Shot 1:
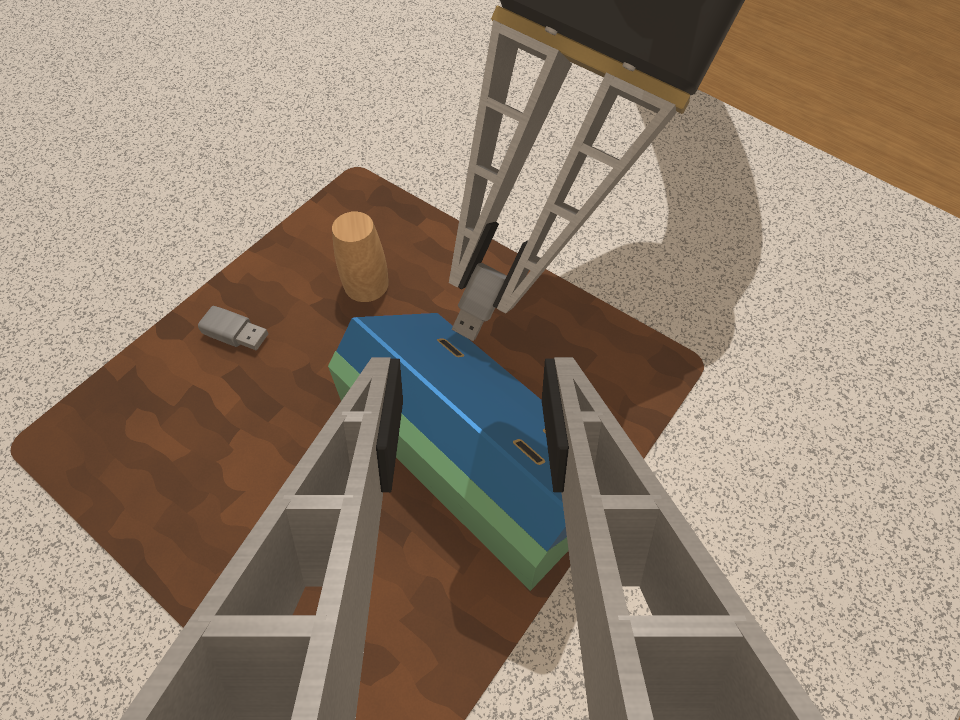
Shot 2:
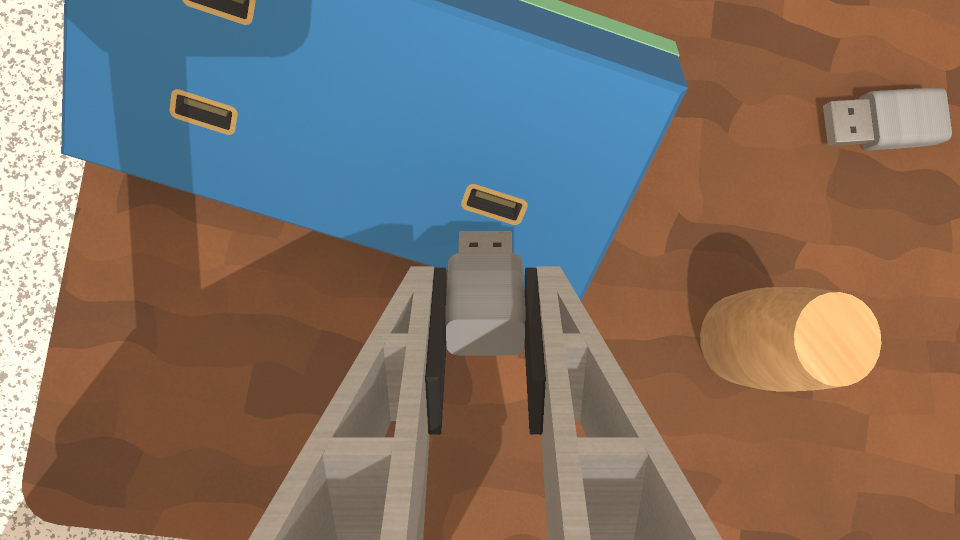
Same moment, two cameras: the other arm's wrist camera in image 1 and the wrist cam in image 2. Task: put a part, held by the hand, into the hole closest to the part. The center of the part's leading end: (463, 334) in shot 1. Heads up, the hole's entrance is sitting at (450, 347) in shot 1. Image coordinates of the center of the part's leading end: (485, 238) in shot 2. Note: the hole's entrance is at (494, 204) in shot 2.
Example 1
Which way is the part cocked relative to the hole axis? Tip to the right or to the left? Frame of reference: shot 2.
left

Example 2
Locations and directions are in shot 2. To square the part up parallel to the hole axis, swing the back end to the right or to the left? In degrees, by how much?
left, 4 degrees

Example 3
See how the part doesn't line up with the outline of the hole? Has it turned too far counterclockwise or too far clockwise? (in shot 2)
counterclockwise

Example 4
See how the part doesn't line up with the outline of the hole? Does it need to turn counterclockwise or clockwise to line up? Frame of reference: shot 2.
clockwise

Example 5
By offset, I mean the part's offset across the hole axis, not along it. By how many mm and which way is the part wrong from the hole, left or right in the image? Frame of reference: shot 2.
1 mm left

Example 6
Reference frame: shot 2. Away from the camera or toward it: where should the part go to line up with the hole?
Toward it

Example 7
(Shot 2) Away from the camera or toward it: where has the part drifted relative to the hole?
Away from it
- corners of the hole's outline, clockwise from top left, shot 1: (438, 340), (444, 339), (462, 355), (456, 355)
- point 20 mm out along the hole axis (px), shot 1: (469, 313)
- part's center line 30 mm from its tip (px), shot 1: (489, 279)
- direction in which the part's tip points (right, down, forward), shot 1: [-0.41, 0.84, 0.36]
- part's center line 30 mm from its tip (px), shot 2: (485, 323)
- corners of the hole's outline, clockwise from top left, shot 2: (472, 187), (523, 204), (516, 221), (465, 205)
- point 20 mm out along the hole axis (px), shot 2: (488, 252)
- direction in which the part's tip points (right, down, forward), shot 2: [0.00, -0.60, 0.80]
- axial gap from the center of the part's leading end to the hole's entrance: 8 mm
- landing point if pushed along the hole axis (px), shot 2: (487, 221)
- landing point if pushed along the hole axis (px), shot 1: (456, 347)

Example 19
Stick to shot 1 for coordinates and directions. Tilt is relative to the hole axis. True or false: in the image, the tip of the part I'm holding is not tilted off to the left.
True

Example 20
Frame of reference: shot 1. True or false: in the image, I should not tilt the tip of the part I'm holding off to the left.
False
